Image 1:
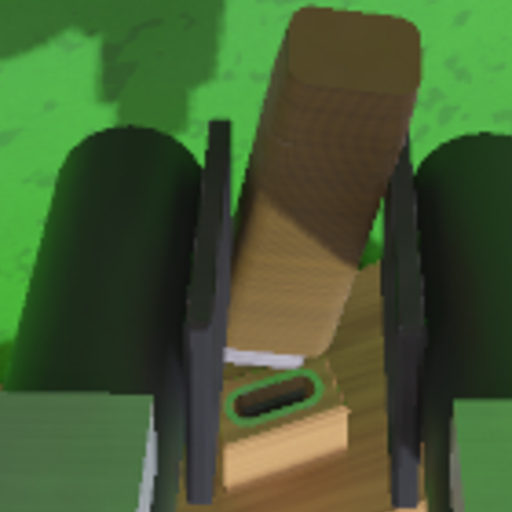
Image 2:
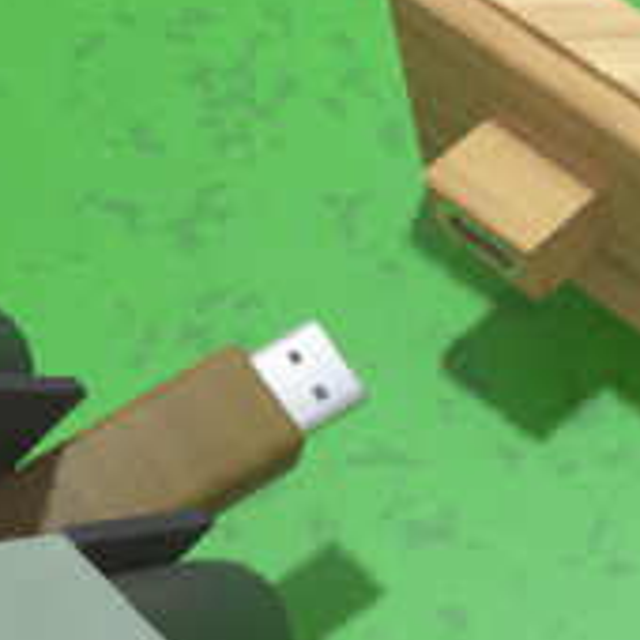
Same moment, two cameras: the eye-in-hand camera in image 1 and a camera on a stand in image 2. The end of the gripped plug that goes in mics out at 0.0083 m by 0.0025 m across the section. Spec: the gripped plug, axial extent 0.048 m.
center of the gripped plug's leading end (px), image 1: (259, 354)
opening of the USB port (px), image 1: (274, 397)
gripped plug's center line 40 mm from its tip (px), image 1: (337, 107)
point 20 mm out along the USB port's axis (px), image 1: (273, 292)
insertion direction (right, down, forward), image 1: [-0.02, 0.66, 0.75]
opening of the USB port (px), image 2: (478, 240)
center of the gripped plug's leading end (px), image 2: (339, 359)
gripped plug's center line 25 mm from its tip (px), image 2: (70, 522)
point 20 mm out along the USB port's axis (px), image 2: (308, 385)
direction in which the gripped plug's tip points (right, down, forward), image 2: [0.74, -0.47, 0.47]
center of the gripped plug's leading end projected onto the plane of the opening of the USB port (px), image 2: (498, 224)
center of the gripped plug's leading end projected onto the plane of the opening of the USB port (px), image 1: (260, 448)
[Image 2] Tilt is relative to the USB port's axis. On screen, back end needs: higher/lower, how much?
Lower, 9°
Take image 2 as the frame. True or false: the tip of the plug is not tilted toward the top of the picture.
True
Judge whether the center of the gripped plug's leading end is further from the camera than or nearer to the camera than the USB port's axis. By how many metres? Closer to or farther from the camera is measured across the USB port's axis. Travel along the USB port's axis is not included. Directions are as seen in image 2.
nearer, 0.006 m
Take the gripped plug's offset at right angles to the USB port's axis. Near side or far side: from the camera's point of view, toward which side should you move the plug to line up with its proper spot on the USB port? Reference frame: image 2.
Far side
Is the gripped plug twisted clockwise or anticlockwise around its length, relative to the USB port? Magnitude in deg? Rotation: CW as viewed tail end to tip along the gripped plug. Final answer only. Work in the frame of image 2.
clockwise, 22°
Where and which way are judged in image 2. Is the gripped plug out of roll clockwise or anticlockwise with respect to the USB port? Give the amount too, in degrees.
clockwise, 22°
